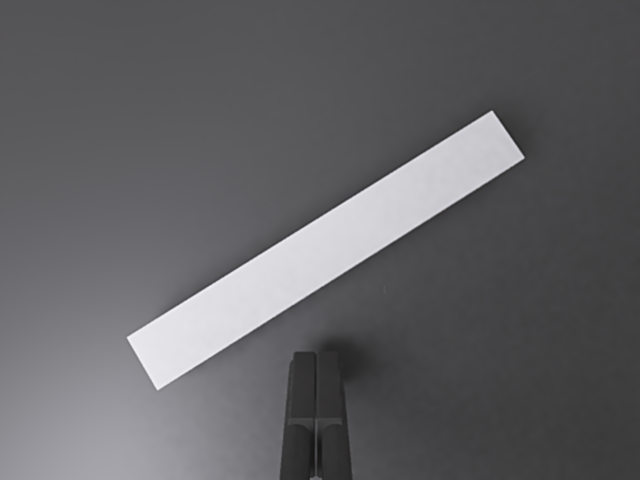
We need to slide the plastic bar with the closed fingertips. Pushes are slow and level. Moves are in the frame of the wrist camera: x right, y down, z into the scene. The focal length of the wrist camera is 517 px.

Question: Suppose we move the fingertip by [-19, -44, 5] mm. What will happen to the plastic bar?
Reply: It slides, and turns clockwise by about 25° (seen from above).

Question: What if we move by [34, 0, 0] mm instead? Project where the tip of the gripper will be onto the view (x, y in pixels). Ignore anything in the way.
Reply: [416, 377]
